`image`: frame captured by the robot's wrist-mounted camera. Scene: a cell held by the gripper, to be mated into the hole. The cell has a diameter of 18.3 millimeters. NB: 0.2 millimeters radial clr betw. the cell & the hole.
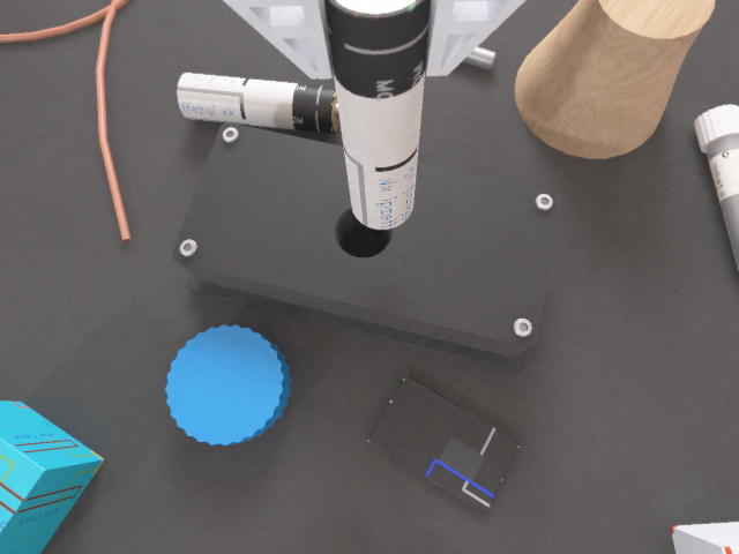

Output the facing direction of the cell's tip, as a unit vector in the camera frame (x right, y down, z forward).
[0.03, 0.40, 0.92]

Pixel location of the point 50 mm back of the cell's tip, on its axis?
(378, 57)

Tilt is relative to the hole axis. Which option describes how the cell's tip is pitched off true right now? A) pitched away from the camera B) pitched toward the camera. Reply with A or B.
B

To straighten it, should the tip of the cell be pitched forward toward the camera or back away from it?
The tip should be pitched back away from the camera.

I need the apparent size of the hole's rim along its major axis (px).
55 px

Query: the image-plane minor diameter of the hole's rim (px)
51 px

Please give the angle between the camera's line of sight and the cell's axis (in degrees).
34°

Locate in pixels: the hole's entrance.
(363, 231)

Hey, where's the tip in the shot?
(382, 203)

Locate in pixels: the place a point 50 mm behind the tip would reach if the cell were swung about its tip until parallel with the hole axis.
(381, 88)

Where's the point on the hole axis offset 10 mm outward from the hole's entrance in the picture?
(362, 219)

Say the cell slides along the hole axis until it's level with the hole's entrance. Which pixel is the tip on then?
(382, 231)

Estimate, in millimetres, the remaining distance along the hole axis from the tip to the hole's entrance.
21.5 mm

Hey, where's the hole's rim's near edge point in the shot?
(364, 257)

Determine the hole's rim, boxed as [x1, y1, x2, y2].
[336, 206, 390, 257]

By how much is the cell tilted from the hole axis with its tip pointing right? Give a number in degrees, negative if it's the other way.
0
